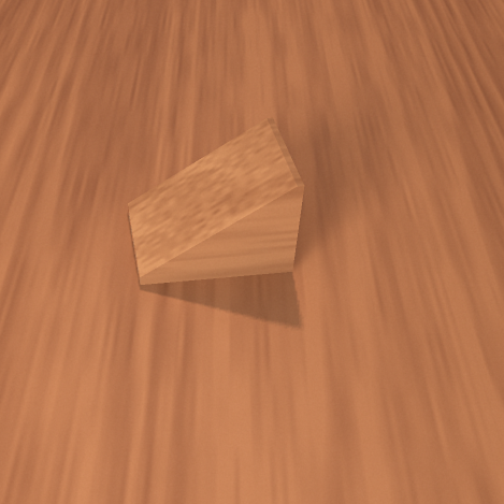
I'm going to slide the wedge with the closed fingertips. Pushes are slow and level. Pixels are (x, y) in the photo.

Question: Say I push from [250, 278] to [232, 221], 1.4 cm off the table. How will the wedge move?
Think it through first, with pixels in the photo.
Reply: In the photo, it goes mostly up.
The center of mass is at [228, 210]. Projected to the push's height, it's at [228, 202].
The push's line passes through the center of mass.
Pushing up, through the center of mass, slides it with almost no turn.
Answer: It slides along with almost no turn.
